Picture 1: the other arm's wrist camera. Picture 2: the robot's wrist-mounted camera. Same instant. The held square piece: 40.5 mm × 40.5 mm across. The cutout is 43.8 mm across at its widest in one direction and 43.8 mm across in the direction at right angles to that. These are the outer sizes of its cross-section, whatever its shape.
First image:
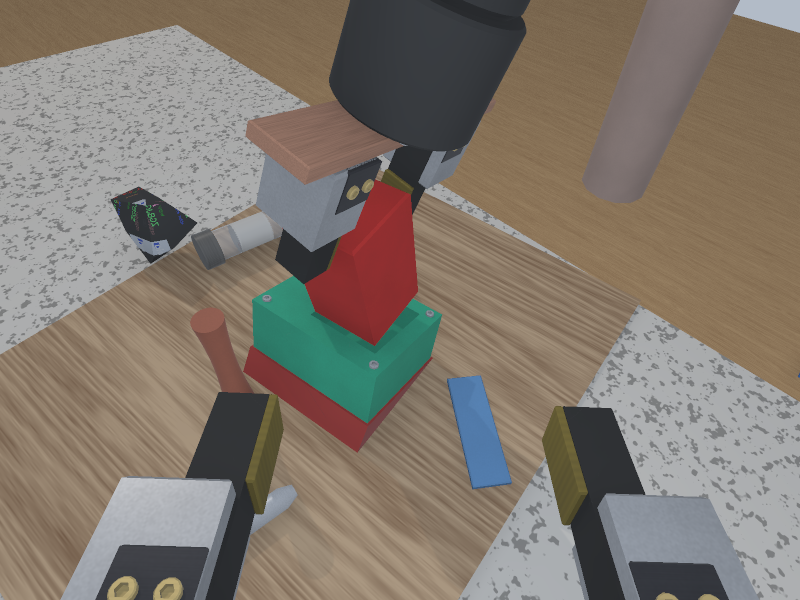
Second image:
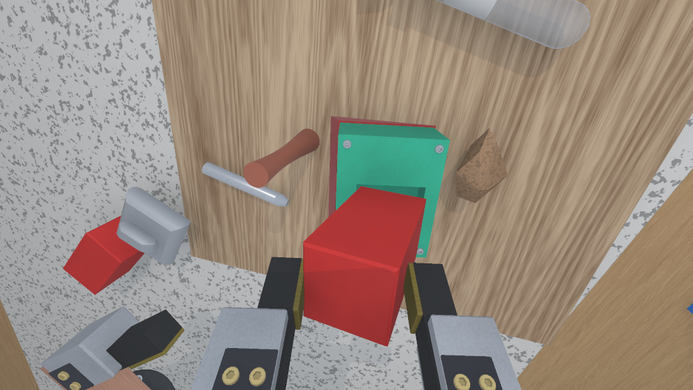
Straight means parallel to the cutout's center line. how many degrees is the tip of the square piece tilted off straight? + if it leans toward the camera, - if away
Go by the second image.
-9°
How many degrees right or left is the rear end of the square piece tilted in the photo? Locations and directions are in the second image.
20° left.
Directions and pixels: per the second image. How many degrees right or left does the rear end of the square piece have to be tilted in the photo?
20° right.
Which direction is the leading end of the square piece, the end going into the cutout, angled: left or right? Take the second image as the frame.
right
